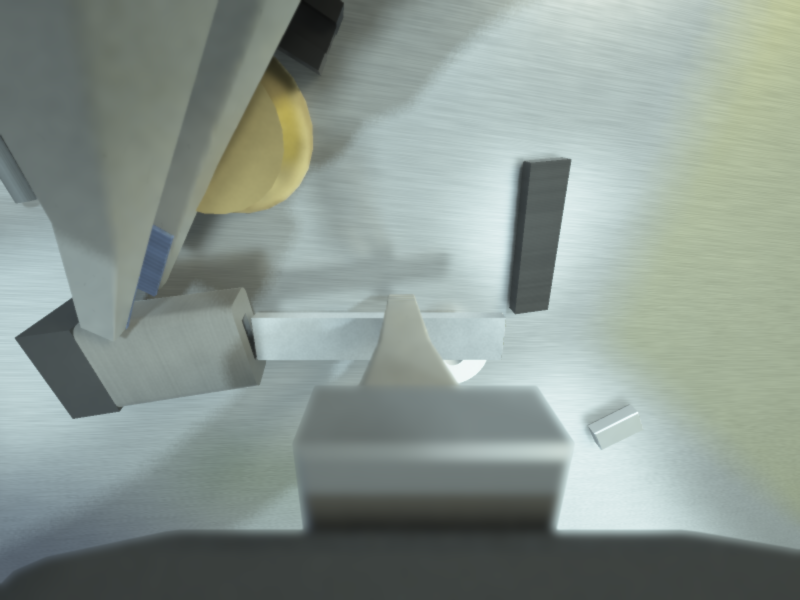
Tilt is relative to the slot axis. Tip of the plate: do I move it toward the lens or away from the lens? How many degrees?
Toward the lens, 5°
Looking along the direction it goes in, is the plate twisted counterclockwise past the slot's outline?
No.
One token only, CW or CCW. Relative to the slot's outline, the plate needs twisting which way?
CCW
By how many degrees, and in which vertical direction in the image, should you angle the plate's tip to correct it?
8° down
